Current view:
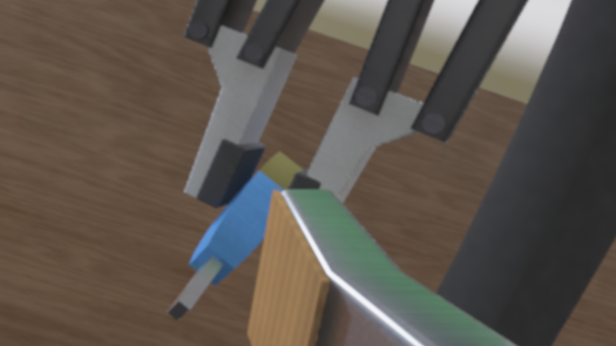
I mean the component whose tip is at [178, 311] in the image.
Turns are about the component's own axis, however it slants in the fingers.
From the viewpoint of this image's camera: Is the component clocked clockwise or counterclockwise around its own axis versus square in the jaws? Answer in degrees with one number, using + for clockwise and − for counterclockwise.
19
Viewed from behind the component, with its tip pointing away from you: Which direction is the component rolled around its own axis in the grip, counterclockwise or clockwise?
Counterclockwise
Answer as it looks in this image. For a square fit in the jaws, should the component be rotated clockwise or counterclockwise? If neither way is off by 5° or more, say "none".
Counterclockwise
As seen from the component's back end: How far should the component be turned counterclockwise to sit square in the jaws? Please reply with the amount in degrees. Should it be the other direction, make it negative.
-19
